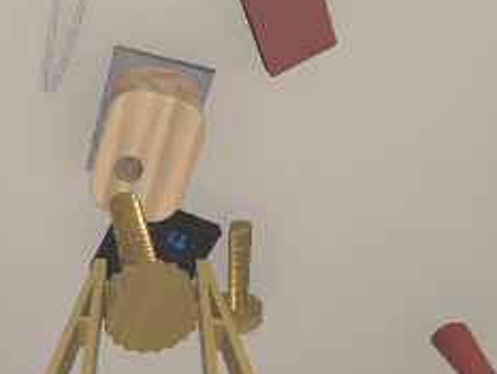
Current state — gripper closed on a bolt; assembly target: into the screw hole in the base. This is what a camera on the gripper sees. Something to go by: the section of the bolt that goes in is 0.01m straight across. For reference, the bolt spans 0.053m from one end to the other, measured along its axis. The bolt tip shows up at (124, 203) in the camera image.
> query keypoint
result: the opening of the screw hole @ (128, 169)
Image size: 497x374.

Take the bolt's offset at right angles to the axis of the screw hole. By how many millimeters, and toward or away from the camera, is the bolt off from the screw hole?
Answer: 1.6 mm toward the camera.
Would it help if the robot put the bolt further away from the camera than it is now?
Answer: Yes
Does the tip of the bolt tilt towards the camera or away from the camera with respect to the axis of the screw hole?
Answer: Towards
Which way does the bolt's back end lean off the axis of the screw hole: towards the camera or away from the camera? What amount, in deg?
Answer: Away, 4°
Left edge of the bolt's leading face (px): (109, 203)
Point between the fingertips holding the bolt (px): (150, 270)
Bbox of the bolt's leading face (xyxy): [109, 190, 139, 216]
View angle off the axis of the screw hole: 24°
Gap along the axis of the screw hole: 29.1 mm
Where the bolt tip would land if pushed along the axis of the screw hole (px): (128, 165)
